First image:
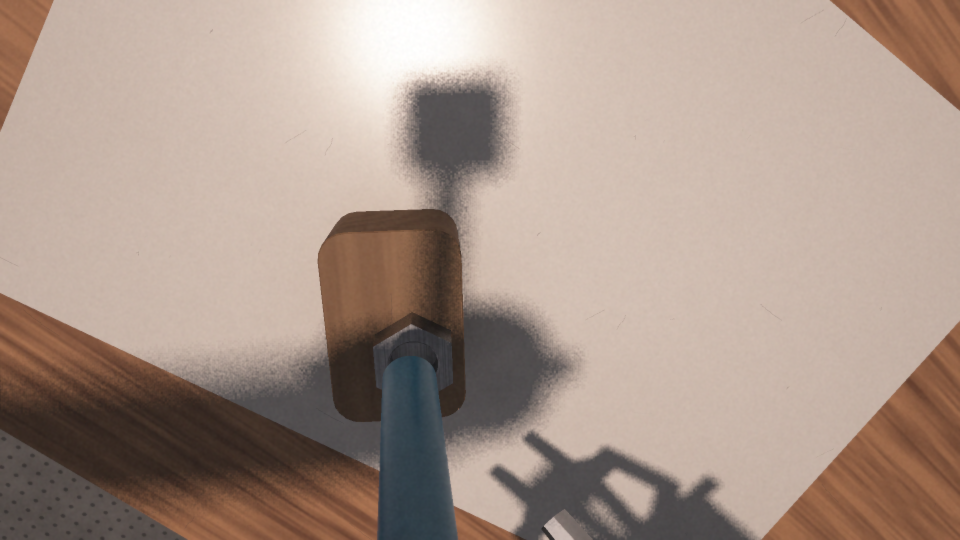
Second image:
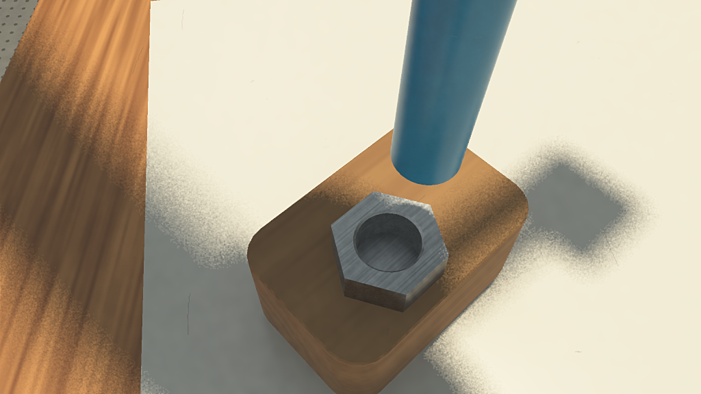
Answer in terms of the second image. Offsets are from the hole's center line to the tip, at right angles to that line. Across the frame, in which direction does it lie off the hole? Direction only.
right
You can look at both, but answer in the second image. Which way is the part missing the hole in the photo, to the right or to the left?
It's missing it to the right.
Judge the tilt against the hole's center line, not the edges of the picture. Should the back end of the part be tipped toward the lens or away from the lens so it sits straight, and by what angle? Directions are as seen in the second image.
Away from the lens, 4°
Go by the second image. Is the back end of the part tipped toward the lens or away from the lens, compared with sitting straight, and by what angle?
Toward the lens, 4°
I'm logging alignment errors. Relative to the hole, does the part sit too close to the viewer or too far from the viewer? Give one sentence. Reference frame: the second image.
It sits too far from the viewer.
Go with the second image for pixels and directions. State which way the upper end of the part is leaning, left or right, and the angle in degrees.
Right, 2 degrees
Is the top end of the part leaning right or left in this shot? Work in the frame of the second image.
Right.
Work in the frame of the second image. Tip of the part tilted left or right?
Left
